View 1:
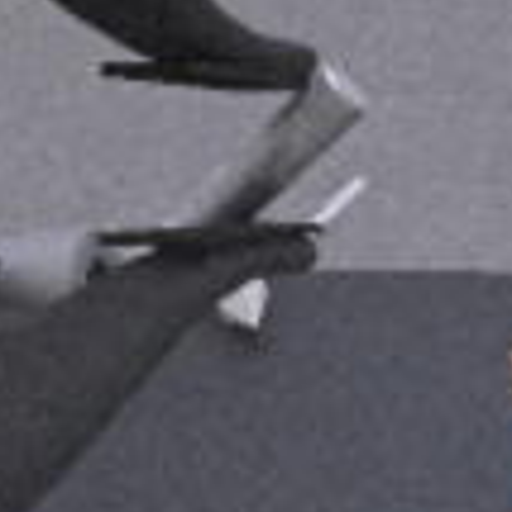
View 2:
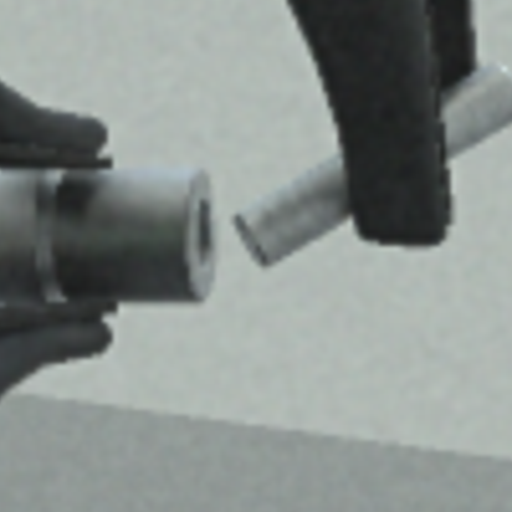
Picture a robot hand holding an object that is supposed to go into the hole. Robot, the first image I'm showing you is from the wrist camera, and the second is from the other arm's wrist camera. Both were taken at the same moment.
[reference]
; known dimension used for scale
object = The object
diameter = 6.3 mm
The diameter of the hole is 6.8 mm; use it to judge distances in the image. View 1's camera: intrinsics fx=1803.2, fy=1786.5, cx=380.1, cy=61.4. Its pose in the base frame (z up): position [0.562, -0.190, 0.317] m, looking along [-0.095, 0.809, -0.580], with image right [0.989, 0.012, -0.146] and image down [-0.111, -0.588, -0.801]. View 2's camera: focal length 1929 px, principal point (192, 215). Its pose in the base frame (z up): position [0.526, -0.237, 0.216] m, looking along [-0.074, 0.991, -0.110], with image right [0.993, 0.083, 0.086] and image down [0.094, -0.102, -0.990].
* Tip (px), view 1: (143, 283)
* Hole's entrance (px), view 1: (102, 287)
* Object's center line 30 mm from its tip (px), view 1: (346, 89)
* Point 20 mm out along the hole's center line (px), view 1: (283, 266)
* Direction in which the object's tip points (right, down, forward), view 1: [-0.71, 0.68, 0.19]
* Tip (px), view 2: (247, 242)
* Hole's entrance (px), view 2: (204, 234)
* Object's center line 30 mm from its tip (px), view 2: (506, 90)
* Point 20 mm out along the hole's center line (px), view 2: (412, 230)
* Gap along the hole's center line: 4 mm
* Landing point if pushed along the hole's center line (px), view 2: (207, 243)
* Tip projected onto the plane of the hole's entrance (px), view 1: (108, 287)
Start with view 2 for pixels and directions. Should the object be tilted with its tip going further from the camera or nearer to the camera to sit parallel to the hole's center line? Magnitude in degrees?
Further, 20°
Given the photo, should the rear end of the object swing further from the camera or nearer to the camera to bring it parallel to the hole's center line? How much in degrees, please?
Nearer, 20°
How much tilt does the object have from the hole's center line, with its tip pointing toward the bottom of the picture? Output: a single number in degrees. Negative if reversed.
29
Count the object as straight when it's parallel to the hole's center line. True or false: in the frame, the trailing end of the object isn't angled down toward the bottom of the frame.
True
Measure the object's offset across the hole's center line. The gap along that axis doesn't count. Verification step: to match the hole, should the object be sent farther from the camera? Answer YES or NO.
NO
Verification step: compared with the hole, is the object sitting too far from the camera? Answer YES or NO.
YES
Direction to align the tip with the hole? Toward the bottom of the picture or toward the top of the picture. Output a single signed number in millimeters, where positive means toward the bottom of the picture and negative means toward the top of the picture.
-1
